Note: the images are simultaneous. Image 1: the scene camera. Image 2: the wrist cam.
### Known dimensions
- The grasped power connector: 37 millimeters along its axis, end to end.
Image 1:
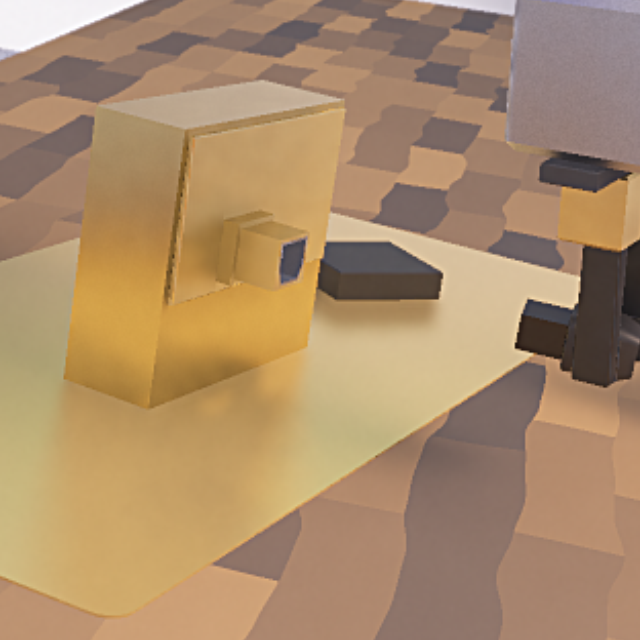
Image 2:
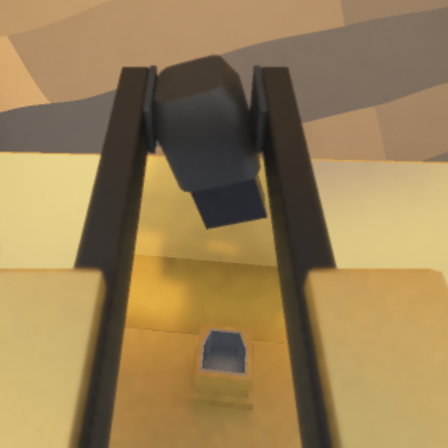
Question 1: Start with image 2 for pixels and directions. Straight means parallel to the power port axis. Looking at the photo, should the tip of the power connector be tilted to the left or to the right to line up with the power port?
To the left.
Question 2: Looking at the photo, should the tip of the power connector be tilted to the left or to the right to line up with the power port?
To the left.
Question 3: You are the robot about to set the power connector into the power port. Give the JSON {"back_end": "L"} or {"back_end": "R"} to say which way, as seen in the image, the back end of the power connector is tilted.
{"back_end": "L"}
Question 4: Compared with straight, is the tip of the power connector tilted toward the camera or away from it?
The tip is tilted 2° toward the camera.
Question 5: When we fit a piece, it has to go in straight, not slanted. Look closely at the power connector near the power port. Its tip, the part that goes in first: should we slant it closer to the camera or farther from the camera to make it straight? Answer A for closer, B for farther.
B
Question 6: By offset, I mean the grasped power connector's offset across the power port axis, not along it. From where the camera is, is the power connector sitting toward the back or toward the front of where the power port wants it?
front
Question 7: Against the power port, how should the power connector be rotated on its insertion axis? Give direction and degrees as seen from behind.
Clockwise 6°
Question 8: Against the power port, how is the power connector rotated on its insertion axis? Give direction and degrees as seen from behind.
Anticlockwise 6°
